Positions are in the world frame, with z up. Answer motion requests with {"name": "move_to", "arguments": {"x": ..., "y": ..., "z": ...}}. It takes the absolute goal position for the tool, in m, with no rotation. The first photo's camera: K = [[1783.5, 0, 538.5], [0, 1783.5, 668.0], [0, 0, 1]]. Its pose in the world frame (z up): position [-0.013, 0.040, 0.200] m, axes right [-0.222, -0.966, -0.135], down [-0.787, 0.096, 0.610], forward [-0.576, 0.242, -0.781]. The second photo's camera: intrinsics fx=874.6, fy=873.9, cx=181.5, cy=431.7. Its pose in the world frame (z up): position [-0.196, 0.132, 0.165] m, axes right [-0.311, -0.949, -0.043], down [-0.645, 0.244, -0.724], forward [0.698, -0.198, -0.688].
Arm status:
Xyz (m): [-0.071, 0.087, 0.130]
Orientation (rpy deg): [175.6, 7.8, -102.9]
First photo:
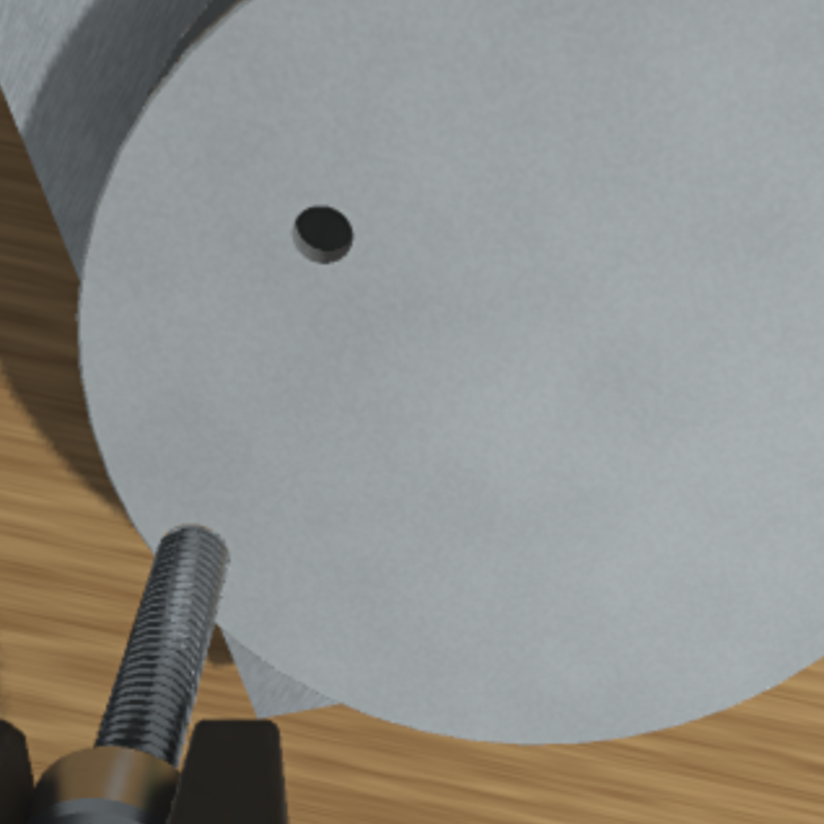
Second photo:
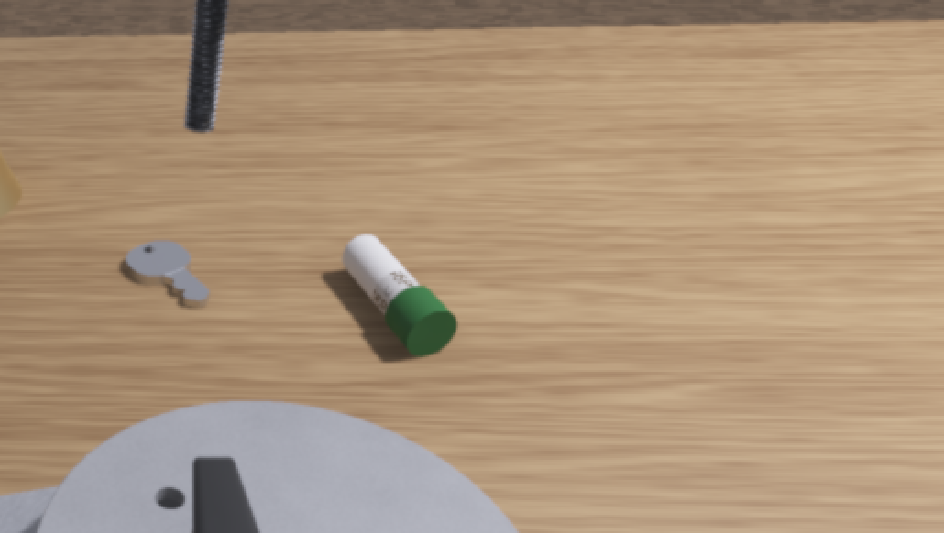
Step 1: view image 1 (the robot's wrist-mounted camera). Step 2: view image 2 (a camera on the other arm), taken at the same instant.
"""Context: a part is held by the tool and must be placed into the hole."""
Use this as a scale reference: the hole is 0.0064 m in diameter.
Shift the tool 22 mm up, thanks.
{"name": "move_to", "arguments": {"x": -0.071, "y": 0.087, "z": 0.152}}

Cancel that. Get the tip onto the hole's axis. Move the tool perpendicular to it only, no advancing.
{"name": "move_to", "arguments": {"x": -0.079, "y": 0.088, "z": 0.130}}
